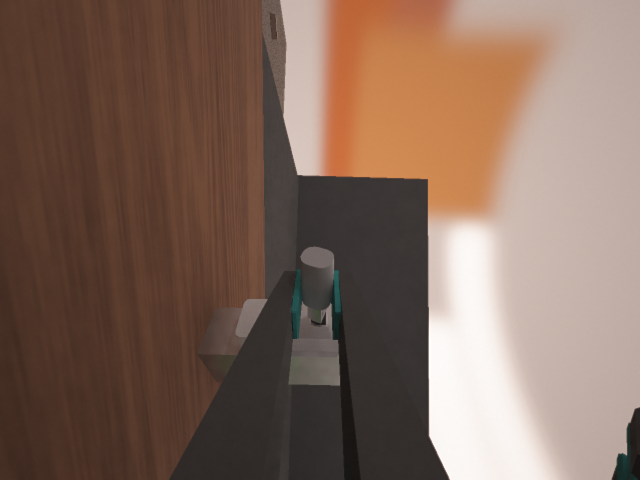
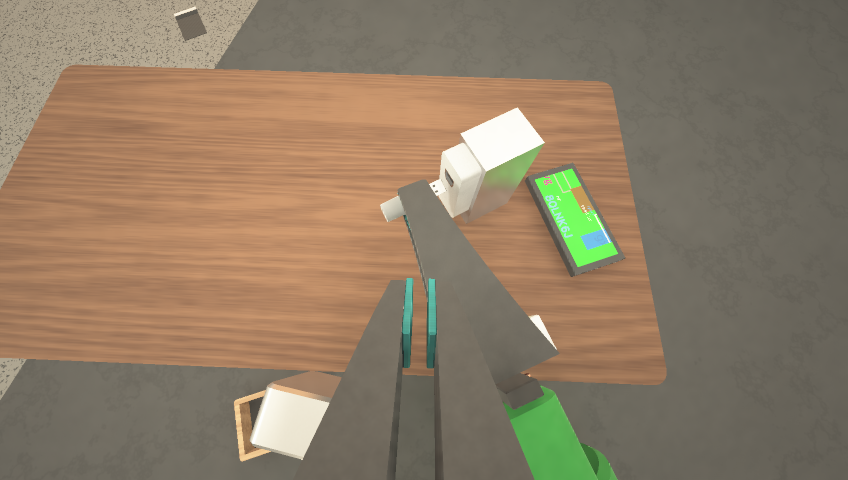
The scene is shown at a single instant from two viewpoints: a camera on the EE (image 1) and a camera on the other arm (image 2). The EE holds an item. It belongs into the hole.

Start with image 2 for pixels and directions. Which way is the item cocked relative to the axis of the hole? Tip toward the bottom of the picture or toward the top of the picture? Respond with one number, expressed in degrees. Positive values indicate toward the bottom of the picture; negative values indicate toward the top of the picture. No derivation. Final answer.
0
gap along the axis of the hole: 5.5 mm
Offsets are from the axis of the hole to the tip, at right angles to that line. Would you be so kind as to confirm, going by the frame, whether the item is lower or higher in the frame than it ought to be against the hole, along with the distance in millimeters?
Lower, 2.0 mm
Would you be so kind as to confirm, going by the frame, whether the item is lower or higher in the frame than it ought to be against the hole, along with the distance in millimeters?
Lower, 2.0 mm
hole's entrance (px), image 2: x=449, y=178
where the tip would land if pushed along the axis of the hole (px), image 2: x=450, y=181
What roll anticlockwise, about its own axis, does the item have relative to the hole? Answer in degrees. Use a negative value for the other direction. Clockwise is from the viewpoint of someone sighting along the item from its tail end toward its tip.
-21
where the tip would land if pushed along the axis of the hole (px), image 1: x=316, y=320
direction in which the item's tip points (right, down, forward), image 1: [-0.02, 0.77, 0.63]
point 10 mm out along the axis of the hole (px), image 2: x=434, y=185
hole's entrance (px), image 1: x=318, y=317
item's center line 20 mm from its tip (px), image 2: x=412, y=199
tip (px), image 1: x=316, y=314
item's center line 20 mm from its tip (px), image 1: x=317, y=288
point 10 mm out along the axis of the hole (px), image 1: x=318, y=306
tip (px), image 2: x=442, y=185
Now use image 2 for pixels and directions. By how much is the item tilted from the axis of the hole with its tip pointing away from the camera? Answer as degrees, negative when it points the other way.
-1
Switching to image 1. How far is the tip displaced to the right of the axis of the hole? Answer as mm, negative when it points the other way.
-0.9
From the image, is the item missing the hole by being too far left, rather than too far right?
Yes
